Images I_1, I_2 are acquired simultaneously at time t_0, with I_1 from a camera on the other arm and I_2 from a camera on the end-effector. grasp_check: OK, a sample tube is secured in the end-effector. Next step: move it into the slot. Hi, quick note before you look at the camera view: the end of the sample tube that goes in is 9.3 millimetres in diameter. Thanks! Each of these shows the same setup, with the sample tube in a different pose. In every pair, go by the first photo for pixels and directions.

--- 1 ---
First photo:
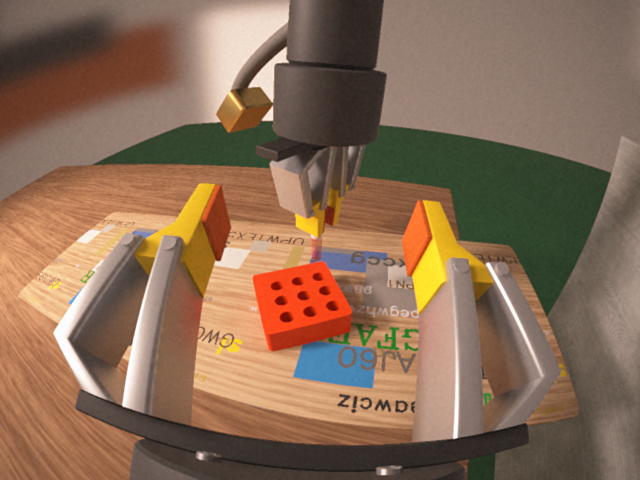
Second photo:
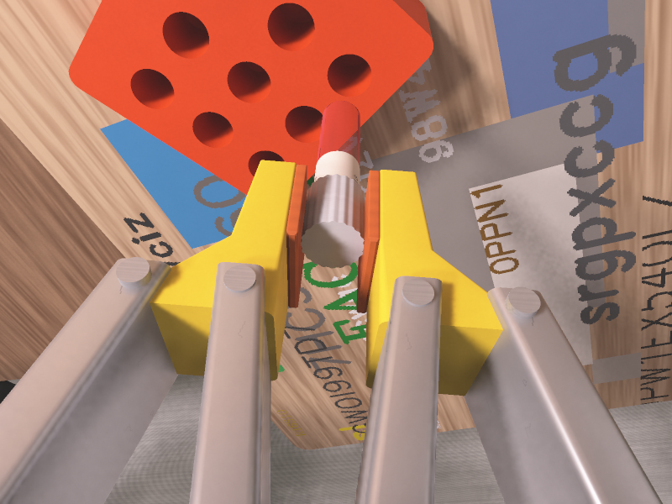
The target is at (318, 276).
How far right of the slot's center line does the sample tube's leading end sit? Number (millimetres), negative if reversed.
-1.1
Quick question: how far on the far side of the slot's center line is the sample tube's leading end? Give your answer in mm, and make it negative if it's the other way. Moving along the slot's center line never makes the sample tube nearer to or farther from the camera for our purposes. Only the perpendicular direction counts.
-0.8
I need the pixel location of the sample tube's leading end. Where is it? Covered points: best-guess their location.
(317, 257)
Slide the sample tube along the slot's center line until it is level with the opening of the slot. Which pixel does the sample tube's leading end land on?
(317, 277)

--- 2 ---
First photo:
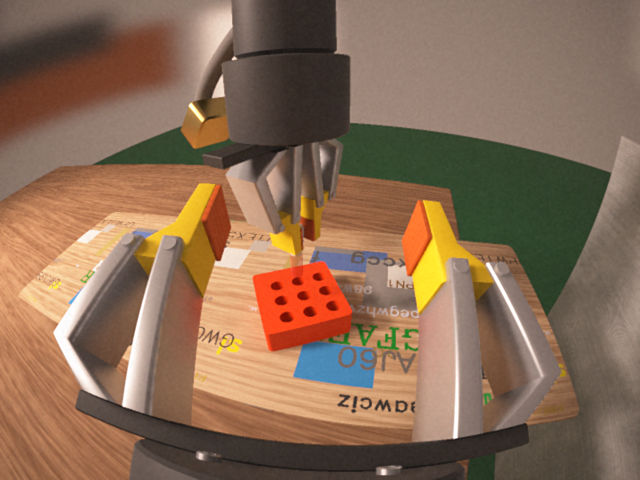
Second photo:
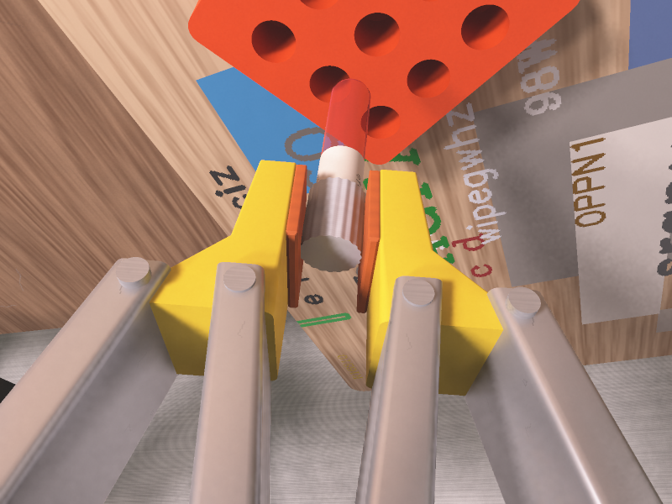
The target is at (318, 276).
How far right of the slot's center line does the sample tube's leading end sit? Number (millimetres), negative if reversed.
-18.5
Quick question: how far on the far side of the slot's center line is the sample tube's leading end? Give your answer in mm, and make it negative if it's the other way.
-28.8
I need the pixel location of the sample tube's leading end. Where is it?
(297, 274)
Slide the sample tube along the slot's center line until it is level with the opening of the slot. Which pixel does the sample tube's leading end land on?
(299, 299)

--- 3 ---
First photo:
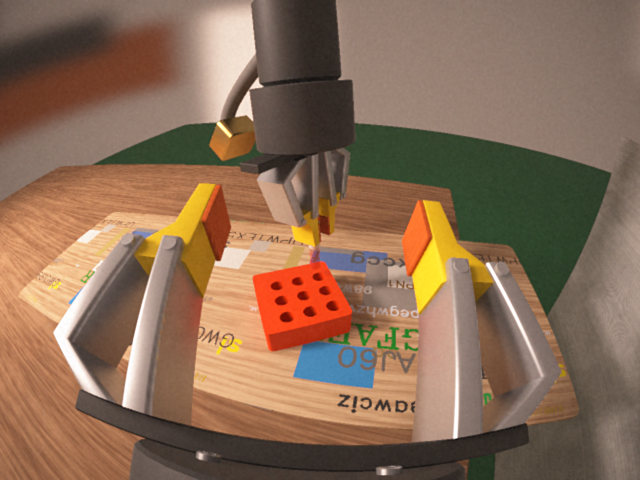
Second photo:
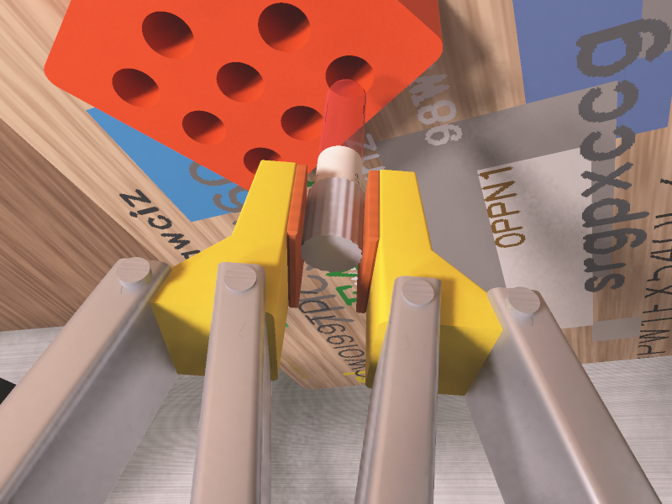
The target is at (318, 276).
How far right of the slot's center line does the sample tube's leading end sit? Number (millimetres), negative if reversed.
-2.9
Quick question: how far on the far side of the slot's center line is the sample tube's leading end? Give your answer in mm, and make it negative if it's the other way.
1.6
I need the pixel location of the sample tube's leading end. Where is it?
(315, 266)
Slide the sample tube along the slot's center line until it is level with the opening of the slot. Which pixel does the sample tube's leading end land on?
(315, 275)
